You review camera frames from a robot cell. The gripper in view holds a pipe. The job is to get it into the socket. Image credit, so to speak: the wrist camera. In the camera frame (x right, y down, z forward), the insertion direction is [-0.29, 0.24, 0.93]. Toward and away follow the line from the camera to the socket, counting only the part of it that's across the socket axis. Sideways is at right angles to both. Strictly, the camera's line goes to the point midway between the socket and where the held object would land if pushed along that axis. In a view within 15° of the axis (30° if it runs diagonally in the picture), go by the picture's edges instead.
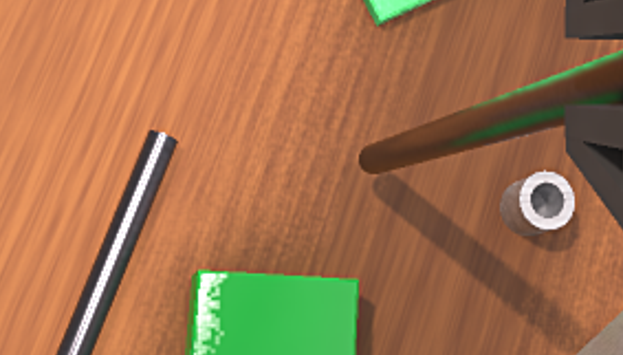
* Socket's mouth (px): (547, 200)
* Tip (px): (373, 159)
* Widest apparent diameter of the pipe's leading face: 31 px
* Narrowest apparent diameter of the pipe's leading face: 30 px
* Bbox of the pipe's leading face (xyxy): [358, 143, 388, 174]
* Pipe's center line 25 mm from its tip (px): (405, 149)
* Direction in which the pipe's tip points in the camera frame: [-0.30, 0.14, 0.95]
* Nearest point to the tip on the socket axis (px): (548, 200)
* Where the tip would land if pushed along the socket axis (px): (373, 159)
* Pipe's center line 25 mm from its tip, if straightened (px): (404, 135)
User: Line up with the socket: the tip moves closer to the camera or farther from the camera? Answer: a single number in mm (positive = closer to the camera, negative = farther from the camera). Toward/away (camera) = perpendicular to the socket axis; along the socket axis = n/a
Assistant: -29.4
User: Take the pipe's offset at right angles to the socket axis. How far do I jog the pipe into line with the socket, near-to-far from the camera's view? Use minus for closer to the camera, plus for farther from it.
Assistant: +29.4 mm
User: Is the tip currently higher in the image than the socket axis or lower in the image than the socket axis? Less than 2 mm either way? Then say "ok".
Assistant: Higher
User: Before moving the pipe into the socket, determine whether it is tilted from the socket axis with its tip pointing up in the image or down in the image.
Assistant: Up
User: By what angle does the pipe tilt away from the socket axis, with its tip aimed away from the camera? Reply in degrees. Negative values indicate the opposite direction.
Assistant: 2
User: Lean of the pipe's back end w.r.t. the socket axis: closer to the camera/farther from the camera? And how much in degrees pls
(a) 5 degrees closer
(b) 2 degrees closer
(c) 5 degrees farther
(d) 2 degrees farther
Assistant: b
